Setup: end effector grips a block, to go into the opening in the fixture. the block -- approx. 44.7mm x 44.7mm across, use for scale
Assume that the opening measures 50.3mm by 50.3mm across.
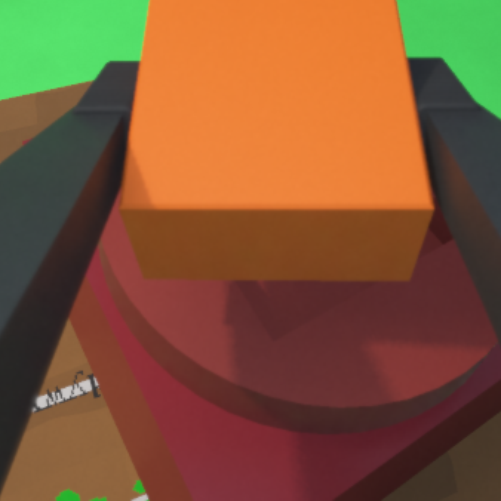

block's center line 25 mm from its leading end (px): [272, 86]
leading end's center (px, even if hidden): [273, 167]
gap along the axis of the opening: 21.2 mm
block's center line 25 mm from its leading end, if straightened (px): [293, 74]

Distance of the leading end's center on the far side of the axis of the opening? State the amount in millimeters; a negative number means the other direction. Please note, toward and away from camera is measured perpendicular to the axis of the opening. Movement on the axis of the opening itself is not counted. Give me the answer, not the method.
-12.7

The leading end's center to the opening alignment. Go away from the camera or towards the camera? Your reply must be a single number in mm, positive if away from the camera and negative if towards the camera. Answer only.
+12.7
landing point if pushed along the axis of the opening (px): [260, 229]
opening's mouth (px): [305, 190]
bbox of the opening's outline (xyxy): [153, 82, 465, 341]
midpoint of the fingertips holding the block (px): [272, 89]

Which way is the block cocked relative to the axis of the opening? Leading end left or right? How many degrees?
right, 6.3 degrees

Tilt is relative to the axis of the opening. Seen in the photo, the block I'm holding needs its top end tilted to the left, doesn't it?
No

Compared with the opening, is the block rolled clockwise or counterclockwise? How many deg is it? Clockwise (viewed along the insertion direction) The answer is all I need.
clockwise, 32.4 degrees

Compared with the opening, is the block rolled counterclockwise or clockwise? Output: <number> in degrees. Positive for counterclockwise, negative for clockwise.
-32.4

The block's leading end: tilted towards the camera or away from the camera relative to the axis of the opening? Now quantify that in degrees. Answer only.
away, 7.7 degrees

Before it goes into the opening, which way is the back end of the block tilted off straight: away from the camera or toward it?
The back end is tilted 7.7° toward the camera.
